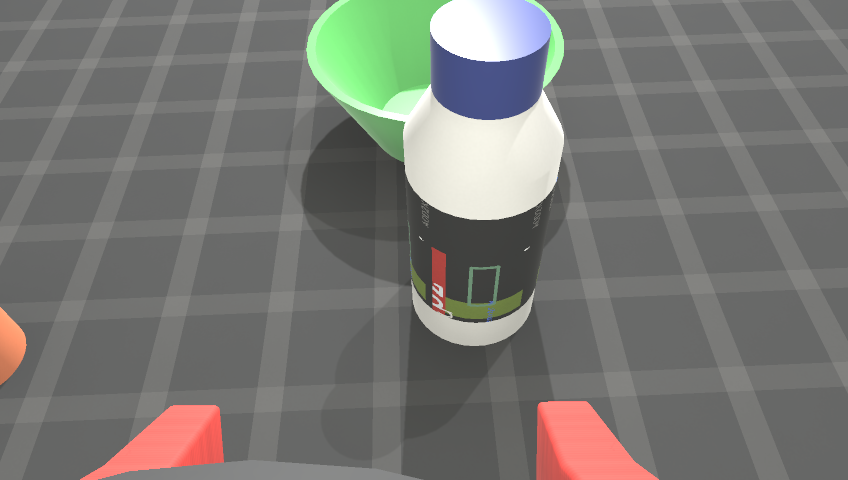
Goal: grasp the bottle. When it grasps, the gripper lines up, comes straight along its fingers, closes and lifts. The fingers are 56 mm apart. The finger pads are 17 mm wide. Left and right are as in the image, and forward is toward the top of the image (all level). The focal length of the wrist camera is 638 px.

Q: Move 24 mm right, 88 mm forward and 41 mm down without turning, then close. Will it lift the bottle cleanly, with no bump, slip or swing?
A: Yes

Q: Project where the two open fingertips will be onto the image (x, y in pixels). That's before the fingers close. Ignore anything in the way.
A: [389, 224] and [567, 221]

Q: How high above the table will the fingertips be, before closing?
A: 40 mm

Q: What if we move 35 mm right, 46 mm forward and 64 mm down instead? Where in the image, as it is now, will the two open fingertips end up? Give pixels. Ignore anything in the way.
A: [426, 378] and [612, 376]

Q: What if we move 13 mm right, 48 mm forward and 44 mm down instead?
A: [343, 340] and [544, 337]

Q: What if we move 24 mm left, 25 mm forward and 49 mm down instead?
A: [198, 426] and [410, 424]
